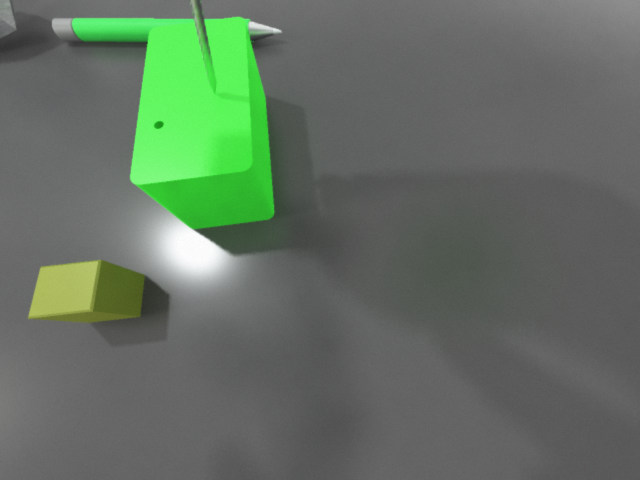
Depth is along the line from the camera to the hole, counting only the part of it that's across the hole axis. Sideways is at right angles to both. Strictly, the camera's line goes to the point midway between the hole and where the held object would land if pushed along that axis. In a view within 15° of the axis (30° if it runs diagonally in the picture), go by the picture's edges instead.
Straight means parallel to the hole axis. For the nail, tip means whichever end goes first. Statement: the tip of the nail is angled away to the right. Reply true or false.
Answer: false
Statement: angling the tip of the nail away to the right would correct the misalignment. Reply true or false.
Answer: true
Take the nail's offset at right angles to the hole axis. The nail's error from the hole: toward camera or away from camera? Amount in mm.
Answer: Away from camera, 1.7 mm.
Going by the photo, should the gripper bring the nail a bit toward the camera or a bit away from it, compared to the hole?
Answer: A bit toward the camera, 1.7 mm.
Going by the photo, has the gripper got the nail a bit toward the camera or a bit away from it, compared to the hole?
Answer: A bit away from the camera, 1.7 mm.
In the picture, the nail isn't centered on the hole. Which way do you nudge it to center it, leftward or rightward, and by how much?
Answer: Leftward, 22.5 mm
